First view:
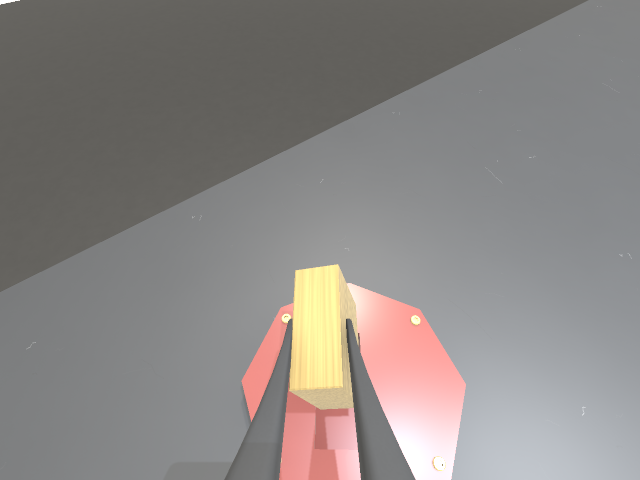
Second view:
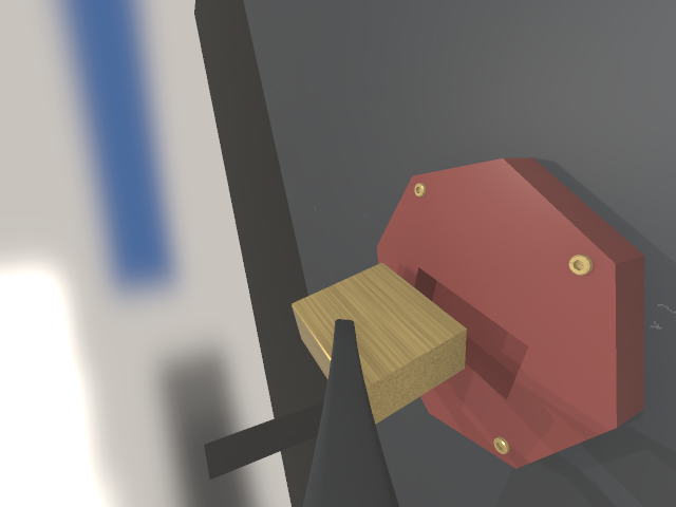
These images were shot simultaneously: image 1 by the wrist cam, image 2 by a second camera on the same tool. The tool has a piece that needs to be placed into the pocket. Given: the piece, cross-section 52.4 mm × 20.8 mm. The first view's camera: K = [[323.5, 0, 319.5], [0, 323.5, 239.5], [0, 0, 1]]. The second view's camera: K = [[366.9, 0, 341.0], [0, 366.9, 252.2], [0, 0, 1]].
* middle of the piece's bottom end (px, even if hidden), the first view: (339, 353)
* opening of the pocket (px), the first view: (339, 385)
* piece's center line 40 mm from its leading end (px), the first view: (319, 326)
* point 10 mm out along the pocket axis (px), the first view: (340, 381)
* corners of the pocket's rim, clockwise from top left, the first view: (316, 332), (359, 333), (366, 450), (314, 449)
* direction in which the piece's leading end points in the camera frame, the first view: [0.27, 0.57, 0.78]
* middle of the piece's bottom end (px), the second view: (420, 309)
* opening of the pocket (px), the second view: (457, 326)
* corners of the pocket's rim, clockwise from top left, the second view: (418, 267), (528, 346), (506, 400), (408, 312)
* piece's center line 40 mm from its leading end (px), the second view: (336, 354)
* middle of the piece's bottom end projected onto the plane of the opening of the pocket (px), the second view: (433, 306)
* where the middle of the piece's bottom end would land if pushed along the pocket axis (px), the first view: (339, 357)
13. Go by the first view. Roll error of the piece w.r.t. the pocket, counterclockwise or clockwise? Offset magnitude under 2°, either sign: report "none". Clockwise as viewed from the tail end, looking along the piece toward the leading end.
none
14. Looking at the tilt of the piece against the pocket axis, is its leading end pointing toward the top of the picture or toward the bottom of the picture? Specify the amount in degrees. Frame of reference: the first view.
0°
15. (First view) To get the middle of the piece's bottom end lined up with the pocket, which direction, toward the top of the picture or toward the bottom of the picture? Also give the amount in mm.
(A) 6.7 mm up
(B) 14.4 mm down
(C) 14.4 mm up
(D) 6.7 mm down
B
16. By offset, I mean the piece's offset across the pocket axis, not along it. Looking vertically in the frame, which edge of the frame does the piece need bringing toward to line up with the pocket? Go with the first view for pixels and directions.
The bottom edge
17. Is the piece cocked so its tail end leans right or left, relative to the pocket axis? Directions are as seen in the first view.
left
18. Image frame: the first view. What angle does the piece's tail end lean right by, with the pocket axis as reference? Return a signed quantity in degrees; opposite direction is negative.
-15
